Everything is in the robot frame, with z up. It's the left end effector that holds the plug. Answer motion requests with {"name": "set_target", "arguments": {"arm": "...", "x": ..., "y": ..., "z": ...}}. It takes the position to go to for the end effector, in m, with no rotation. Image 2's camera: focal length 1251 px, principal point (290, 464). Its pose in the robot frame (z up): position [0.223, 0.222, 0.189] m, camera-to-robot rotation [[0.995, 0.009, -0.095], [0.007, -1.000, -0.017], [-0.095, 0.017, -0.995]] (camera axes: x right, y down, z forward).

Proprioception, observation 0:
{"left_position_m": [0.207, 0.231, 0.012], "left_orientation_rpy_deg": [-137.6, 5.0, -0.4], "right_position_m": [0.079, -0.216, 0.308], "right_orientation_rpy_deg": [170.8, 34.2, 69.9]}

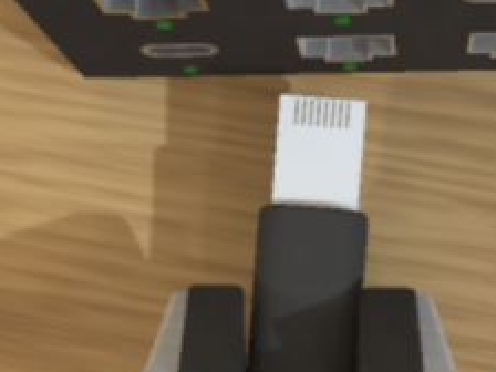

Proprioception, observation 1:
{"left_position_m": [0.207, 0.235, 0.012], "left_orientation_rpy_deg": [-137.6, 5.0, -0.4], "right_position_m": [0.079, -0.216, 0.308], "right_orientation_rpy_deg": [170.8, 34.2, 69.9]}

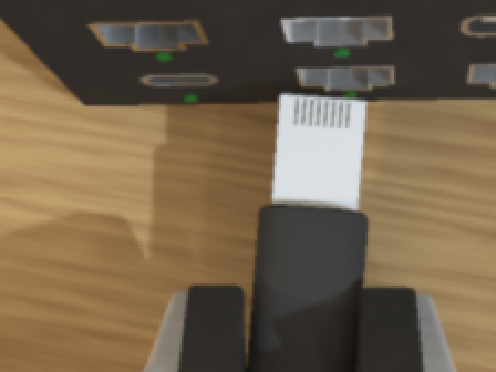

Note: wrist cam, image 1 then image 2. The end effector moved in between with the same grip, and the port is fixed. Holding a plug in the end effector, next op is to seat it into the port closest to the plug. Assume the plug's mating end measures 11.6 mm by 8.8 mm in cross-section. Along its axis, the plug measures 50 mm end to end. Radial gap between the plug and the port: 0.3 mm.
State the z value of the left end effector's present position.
0.012
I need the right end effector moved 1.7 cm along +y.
{"name": "set_target", "arguments": {"arm": "right", "x": 0.079, "y": -0.199, "z": 0.308}}
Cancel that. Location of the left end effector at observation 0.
[0.207, 0.231, 0.012]
